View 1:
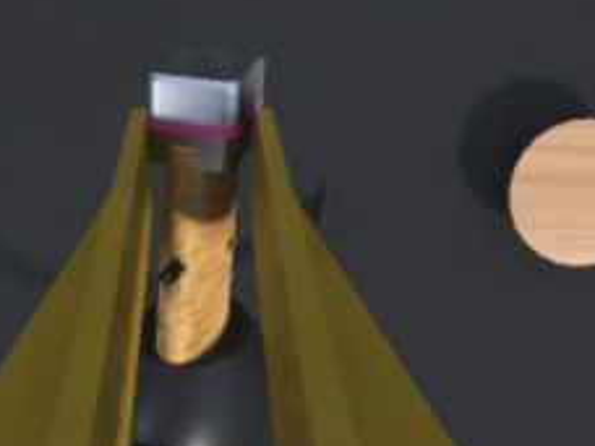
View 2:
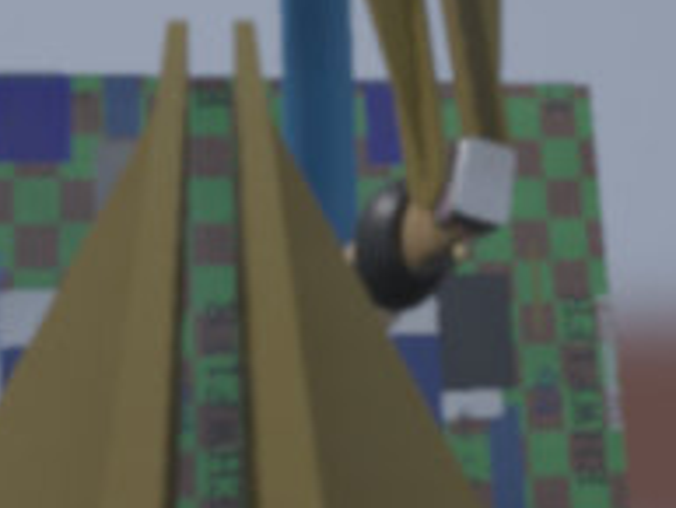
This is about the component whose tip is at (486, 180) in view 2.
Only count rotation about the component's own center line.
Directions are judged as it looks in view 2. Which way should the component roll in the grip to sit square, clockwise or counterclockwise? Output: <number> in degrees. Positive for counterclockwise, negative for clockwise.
16
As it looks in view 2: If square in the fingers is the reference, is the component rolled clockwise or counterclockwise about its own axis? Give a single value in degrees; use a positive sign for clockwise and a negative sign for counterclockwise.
16
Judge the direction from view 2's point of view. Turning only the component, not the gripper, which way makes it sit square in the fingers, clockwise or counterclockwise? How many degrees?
Counterclockwise, 16°
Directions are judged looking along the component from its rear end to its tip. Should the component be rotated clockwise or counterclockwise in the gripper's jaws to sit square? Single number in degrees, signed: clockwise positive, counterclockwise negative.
16
